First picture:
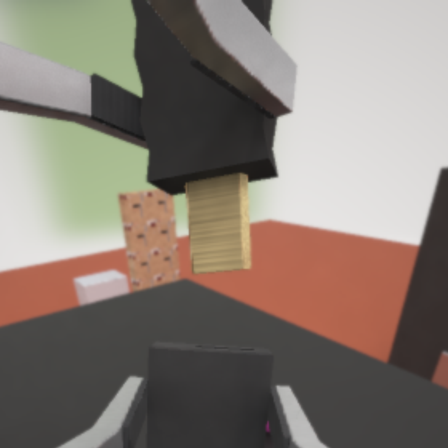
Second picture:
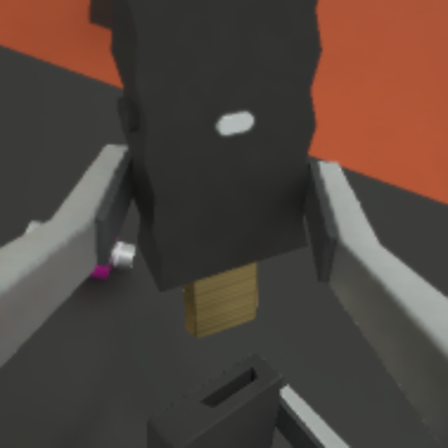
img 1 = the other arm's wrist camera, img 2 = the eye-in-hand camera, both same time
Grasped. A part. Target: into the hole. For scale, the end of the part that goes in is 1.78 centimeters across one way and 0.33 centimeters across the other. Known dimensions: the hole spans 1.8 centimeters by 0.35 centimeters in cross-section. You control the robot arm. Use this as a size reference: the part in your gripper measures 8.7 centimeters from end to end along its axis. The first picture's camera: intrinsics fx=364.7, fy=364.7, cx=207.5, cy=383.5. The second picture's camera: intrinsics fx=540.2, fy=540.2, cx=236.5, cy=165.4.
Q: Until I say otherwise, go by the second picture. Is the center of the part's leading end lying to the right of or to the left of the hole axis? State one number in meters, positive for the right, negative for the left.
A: -0.0034
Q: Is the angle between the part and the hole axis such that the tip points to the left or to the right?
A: Right
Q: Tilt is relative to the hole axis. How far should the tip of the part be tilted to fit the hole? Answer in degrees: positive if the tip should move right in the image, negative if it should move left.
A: -5°
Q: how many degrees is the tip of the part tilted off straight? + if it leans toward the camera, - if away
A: -5°
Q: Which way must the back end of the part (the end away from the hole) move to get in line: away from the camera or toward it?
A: Away from the camera
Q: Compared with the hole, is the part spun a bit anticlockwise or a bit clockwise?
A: clockwise
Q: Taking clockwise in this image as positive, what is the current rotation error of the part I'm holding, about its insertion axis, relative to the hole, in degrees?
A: +18°
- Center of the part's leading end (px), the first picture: [219, 271]
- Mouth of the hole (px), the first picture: [225, 348]
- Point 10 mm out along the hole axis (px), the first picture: [227, 313]
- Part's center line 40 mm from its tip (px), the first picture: [209, 110]
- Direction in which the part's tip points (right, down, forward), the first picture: [0.07, 0.97, 0.23]
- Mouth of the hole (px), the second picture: [232, 387]
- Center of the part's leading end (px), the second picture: [224, 323]
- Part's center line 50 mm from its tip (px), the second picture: [218, 133]
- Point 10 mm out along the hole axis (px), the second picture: [235, 358]
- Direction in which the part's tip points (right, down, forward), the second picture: [0.01, 0.86, 0.52]
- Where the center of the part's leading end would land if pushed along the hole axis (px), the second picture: [218, 389]
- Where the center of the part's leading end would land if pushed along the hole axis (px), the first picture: [214, 346]
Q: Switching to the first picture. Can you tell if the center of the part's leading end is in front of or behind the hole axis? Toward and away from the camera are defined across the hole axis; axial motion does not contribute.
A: Behind
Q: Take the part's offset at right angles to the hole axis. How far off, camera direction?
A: 1.6 mm too far from the camera.
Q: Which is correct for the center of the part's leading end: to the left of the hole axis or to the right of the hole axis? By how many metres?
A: Left, 0.0031 m
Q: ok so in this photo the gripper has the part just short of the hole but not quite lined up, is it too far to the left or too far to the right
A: too far to the left
